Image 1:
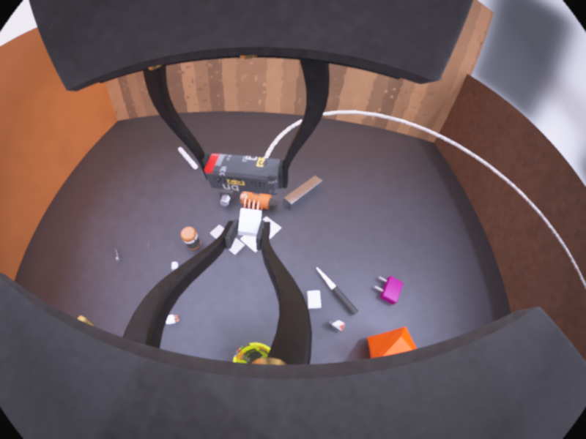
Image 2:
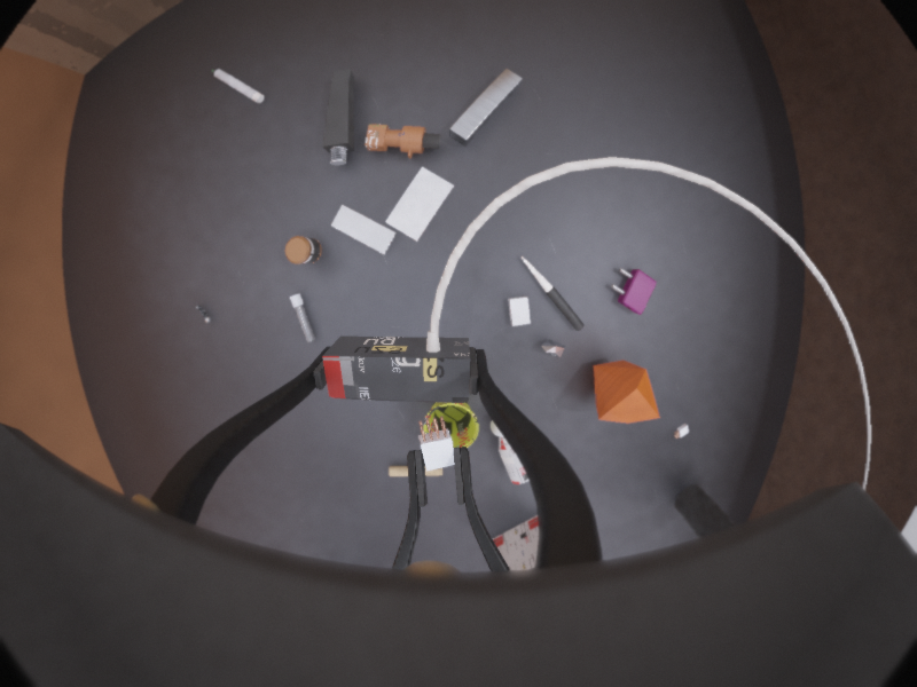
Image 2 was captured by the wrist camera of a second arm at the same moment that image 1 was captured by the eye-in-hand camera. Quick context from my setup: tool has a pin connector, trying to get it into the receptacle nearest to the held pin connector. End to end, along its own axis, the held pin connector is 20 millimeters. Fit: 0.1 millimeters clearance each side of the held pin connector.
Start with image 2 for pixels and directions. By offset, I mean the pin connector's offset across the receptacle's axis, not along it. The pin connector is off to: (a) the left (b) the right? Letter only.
a

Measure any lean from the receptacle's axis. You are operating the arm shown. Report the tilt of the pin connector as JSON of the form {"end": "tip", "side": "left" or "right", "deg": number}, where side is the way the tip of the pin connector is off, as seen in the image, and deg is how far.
{"end": "tip", "side": "left", "deg": 8}
